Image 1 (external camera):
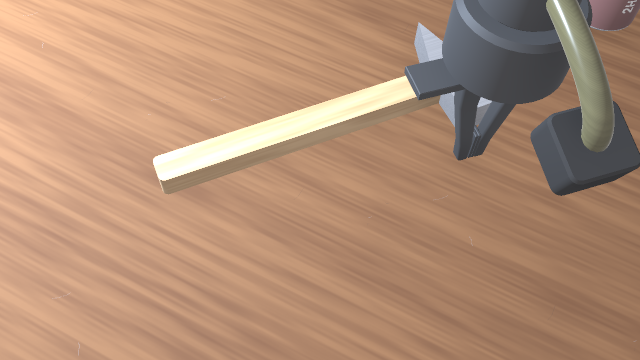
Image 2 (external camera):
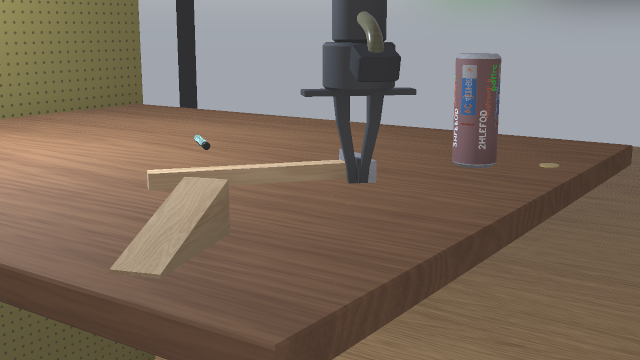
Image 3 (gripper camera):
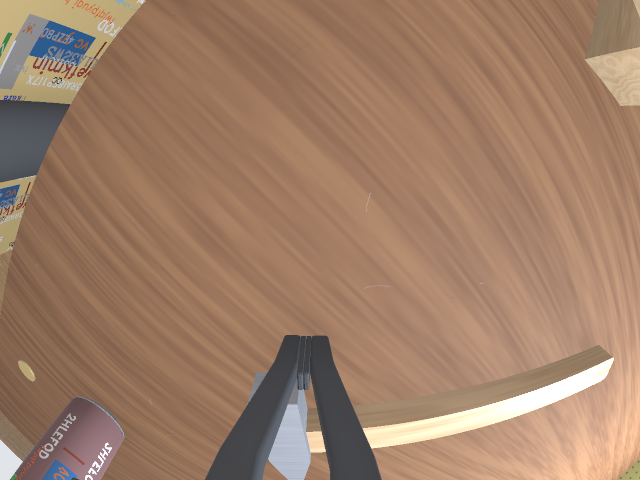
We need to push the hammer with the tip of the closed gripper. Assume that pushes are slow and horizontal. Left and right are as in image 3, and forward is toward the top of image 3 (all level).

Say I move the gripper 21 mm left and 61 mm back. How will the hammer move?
It slides, and turns counterclockwise by about 25° (seen from above).
